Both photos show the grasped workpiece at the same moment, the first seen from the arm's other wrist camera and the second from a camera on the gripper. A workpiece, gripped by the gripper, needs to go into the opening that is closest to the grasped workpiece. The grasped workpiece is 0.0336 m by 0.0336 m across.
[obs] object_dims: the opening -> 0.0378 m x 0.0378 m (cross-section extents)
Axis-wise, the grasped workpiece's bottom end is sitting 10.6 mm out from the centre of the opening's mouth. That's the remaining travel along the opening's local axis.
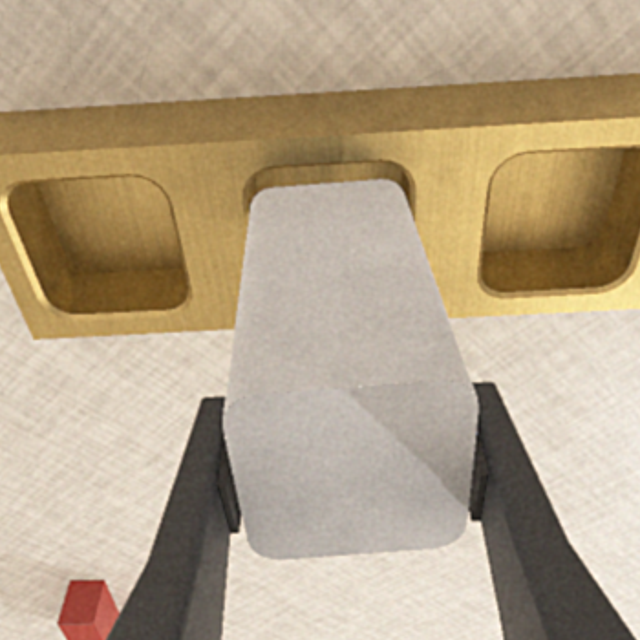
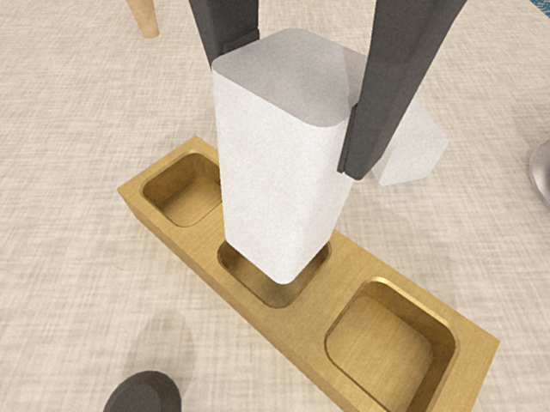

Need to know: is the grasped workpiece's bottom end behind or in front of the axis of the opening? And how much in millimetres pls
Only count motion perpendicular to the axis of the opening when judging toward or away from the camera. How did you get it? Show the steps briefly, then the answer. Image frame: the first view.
The first view: tip at (331, 255), opening at (331, 241)
The second view: tip at (278, 234), opening at (274, 250)
Let g be the gap along the axis, d the offset away from the first view's camera, and s the offset to the right in the first view
s ≈ -0.2 mm
In the first view it looks 3.1 mm out along the axis: 0.52 g + 0.86 d = 3.1
In the second view it looks 6.7 mm out along the axis: 0.45 g - 0.66 d - 0.6 s = 6.7
Solving: g = 10.6 mm, d = -2.8 mm
Final answer: 2.8 mm in front

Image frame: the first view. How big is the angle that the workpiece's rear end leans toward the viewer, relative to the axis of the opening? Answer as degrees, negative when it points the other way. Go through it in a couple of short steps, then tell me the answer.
If it were straight, the workpiece would be seen about 32° from end-on
It's seen about 27° from end-on
Its rear end leans 32 - 27 = 5° toward the viewer, so its tip points away from the viewer
Final answer: +5

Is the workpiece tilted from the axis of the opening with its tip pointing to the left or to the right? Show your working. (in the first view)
Tip at (331, 255)
50 mm back along its center line: (345, 391)
If it were straight, that would be at (337, 413)
The difference has a component of 8.8 px to the right
At about 5.93 px/mm, that's 8.8 / 5.93 = 1.5 mm
Its rear end leans asin(1.5 / 50) = 2° that way, so its tip points to the left
Final answer: Left

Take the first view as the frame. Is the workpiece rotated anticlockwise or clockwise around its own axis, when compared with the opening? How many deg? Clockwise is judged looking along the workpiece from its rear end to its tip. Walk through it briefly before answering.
Across its tip, its midline runs from (257, 260) to (404, 249)
Matched to the opening, that would run from (257, 260) to (404, 250)
So it's rolled about 0°
Final answer: 0 degrees
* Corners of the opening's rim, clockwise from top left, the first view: (242, 172), (412, 162), (407, 300), (263, 307)
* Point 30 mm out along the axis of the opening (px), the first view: (334, 317)
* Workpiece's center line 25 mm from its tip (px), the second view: (285, 194)
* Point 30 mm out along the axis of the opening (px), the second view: (274, 212)
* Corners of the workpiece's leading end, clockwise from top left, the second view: (219, 235), (274, 190), (335, 232), (284, 289)
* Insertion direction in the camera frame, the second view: [0.00, 0.57, 0.82]
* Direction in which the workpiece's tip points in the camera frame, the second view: [-0.08, 0.62, 0.78]
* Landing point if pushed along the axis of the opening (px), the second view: (278, 246)
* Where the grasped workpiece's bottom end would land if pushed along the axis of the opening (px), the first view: (330, 231)

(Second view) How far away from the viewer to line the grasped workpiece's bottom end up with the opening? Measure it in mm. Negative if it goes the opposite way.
-2.2

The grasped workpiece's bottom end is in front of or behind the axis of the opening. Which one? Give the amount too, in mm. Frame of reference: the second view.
2.2 mm behind
